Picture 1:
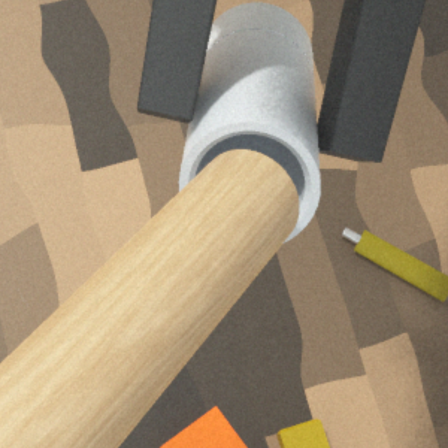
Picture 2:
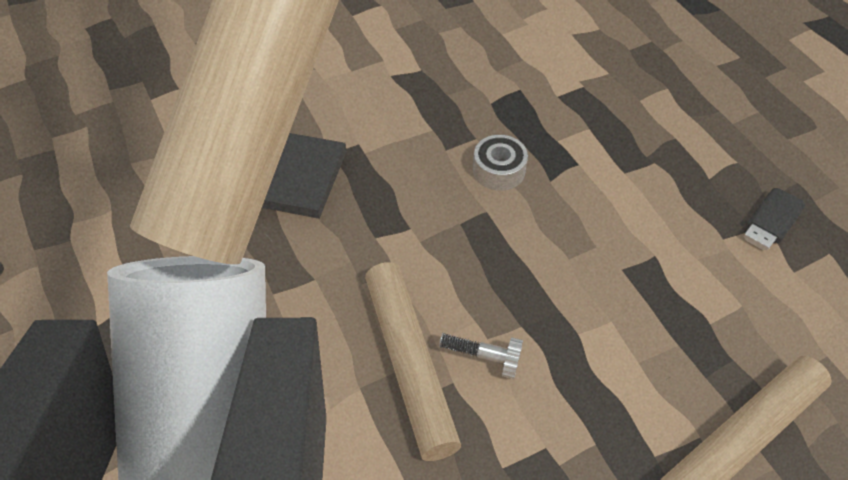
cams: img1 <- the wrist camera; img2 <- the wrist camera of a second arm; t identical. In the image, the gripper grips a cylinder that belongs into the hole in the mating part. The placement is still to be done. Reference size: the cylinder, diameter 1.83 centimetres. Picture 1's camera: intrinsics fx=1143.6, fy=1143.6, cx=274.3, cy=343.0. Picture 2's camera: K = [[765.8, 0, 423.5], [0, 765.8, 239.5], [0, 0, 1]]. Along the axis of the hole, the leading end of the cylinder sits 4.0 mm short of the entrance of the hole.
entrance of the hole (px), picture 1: [249, 188]
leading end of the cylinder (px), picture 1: [249, 199]
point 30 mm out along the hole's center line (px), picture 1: [244, 275]
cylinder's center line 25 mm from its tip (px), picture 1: [187, 267]
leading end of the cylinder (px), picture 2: [186, 244]
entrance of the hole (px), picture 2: [188, 268]
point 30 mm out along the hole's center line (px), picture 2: [181, 82]
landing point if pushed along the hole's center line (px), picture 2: [187, 268]
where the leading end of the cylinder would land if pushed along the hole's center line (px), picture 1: [250, 189]

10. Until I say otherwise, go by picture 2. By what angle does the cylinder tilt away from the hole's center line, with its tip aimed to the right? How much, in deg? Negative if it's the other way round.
-21

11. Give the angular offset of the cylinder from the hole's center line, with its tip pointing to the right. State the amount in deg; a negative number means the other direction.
-21

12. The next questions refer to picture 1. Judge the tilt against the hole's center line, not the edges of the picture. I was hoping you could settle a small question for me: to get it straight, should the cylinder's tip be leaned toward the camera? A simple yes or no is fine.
No
